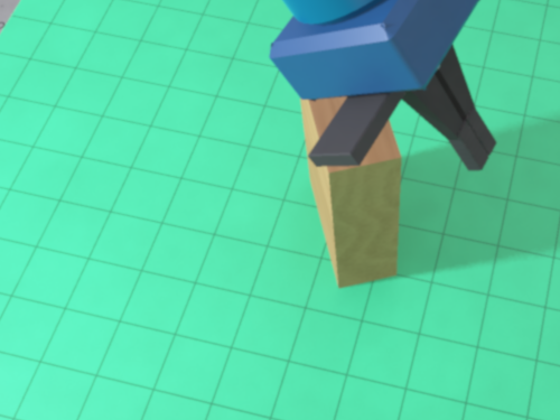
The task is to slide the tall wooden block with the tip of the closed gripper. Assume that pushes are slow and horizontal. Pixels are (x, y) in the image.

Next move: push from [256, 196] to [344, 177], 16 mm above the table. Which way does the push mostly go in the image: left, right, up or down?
right

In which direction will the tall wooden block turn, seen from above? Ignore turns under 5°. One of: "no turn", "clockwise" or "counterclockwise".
clockwise
